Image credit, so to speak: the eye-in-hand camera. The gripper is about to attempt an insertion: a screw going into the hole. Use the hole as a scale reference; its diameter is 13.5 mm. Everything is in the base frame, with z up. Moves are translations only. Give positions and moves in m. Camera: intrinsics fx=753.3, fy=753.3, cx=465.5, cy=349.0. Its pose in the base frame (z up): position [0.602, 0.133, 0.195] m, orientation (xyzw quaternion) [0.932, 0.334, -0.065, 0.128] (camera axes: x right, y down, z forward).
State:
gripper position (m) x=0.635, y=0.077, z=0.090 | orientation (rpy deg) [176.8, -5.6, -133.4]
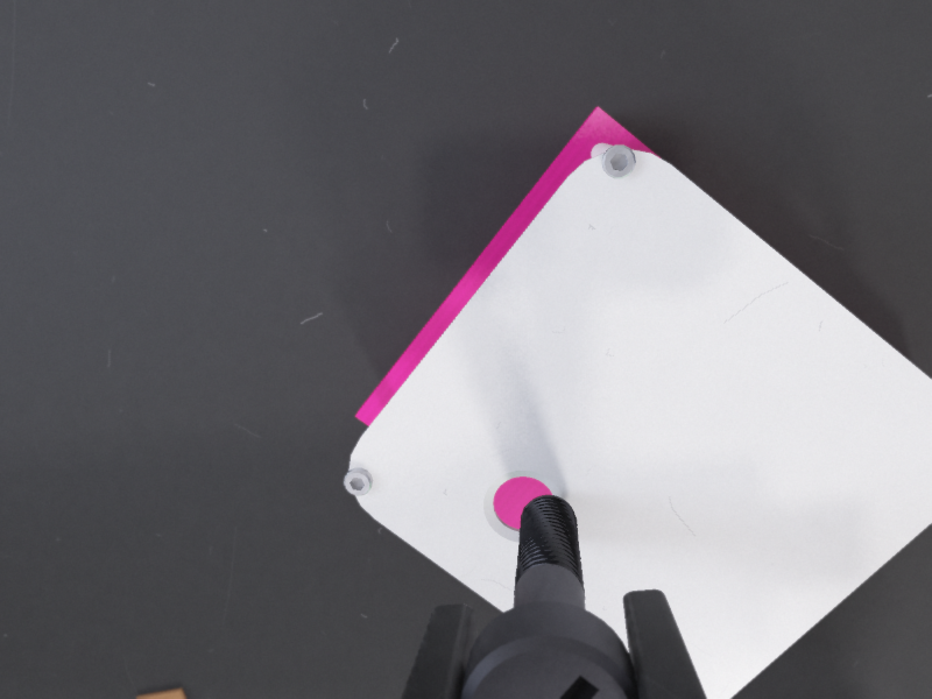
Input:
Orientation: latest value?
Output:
[176.8, -5.6, -133.4]
